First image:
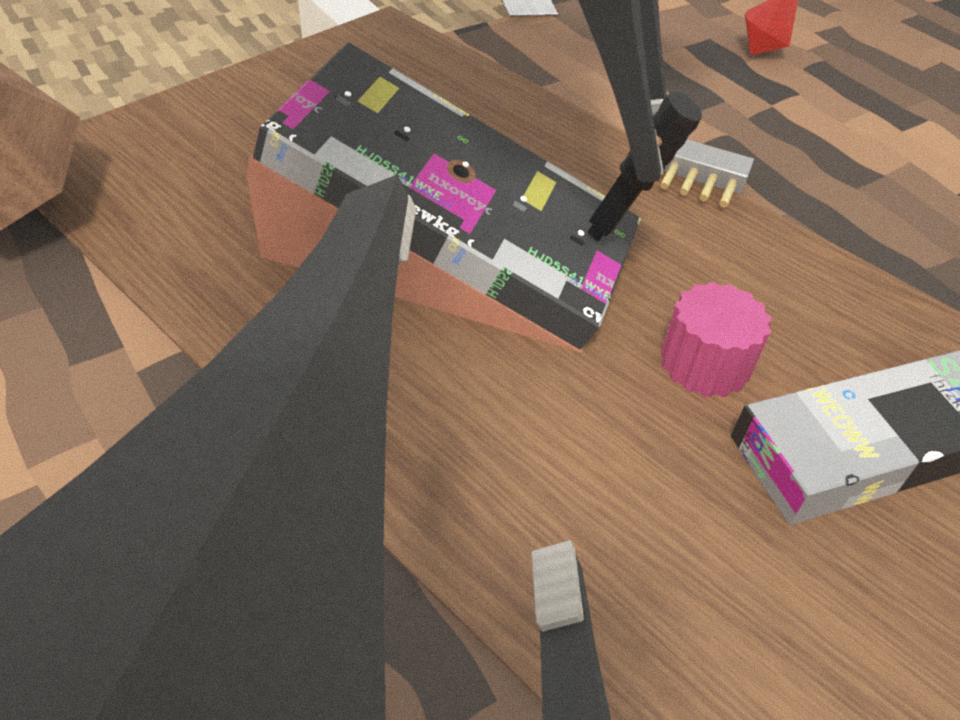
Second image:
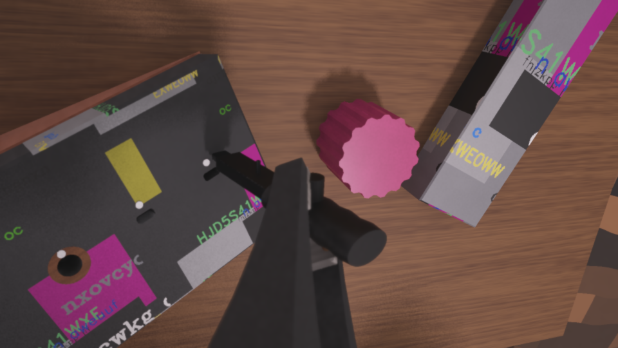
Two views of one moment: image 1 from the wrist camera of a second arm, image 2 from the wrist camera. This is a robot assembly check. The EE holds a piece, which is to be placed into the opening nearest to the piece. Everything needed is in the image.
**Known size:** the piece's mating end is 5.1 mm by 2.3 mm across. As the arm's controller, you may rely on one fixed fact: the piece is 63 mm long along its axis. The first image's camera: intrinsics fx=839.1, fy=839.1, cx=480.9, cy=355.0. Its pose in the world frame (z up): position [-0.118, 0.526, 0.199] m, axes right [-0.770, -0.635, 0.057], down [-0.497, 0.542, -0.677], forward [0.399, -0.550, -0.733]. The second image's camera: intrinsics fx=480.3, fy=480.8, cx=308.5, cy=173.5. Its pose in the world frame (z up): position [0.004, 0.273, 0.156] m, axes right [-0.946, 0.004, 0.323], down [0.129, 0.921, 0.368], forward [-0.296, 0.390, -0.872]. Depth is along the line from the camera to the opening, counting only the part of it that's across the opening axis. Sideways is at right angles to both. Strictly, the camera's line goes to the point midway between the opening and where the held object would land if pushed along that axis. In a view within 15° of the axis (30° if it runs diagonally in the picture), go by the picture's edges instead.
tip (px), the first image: (593, 235)
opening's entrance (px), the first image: (577, 240)
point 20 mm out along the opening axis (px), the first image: (606, 200)
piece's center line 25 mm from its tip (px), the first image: (626, 189)
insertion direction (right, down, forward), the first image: [-0.37, 0.54, 0.76]
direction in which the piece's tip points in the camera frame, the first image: [-0.29, 0.45, 0.84]
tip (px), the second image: (219, 155)
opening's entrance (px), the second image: (211, 173)
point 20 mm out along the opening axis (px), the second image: (245, 188)
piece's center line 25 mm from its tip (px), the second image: (266, 184)
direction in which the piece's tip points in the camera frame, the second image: [-0.62, -0.34, 0.71]
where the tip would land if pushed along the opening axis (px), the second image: (216, 154)
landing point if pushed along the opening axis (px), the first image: (591, 238)
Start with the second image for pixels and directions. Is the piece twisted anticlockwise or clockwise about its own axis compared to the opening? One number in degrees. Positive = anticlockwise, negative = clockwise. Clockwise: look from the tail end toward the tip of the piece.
-20
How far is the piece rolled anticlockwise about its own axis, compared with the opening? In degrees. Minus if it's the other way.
-20
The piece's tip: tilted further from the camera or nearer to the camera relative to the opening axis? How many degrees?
nearer, 5 degrees
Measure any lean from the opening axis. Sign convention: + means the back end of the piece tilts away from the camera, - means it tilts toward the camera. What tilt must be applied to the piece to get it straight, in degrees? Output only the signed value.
-5
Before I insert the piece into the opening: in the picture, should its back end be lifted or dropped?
Lifted
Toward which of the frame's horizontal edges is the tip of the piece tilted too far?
Toward the top edge
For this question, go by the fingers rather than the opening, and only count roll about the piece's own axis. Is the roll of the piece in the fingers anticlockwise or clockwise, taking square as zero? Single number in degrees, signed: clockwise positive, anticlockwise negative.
24
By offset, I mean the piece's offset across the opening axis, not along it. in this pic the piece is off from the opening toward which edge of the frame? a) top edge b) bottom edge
a
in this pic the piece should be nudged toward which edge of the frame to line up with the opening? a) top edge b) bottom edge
b
